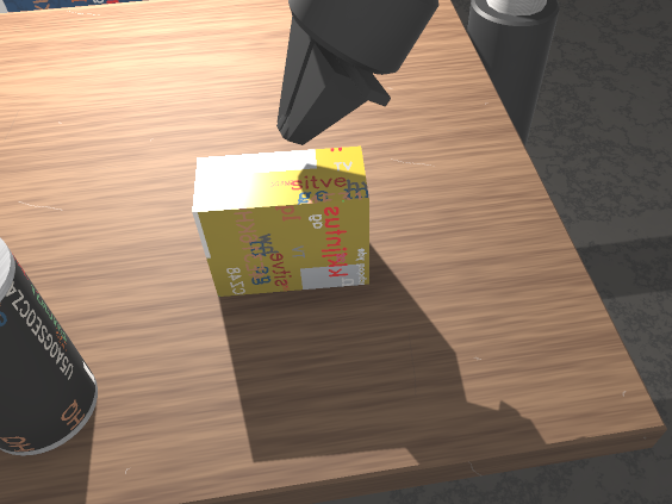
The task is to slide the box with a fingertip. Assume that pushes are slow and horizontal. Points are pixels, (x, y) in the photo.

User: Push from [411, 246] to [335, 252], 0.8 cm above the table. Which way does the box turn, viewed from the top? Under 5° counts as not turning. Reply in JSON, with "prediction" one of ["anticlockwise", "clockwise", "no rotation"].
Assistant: {"prediction": "no rotation"}

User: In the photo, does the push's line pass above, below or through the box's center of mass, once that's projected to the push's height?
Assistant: Through it

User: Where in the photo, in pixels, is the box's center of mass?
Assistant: [287, 223]
